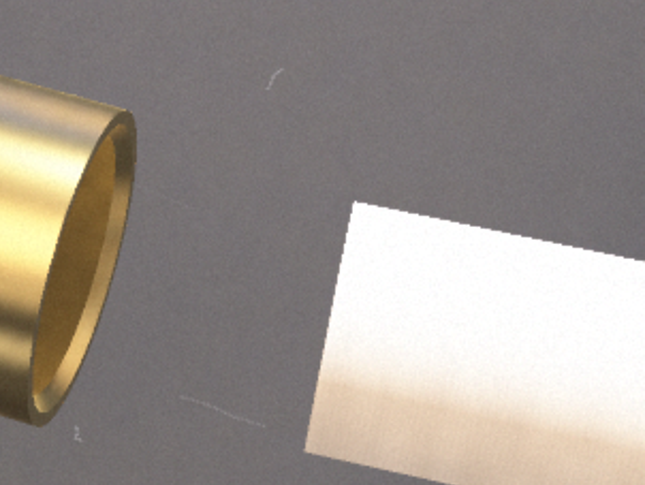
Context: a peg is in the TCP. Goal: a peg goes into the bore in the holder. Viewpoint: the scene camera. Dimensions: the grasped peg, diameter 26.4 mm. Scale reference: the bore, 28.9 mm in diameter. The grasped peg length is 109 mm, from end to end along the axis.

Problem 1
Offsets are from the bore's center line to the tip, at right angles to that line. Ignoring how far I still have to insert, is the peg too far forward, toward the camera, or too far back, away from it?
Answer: It's too far forward.
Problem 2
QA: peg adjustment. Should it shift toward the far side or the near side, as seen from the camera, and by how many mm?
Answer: Far side, 2 mm
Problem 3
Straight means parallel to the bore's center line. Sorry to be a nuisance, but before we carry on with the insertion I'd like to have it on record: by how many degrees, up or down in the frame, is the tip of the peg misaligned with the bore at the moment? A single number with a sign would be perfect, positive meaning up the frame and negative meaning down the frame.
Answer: -4°
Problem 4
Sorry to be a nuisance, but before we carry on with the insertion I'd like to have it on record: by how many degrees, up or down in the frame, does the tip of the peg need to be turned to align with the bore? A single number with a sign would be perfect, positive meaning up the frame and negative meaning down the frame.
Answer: +4°
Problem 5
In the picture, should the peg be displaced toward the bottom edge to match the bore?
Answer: Yes
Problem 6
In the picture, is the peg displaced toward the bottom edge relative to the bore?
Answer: No
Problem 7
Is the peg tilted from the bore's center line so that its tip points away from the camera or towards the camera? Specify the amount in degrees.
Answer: towards, 6°
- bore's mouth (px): (84, 268)
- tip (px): (329, 326)
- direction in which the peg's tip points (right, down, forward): [-0.97, -0.19, 0.16]
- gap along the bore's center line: 27 mm
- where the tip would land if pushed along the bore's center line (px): (84, 255)
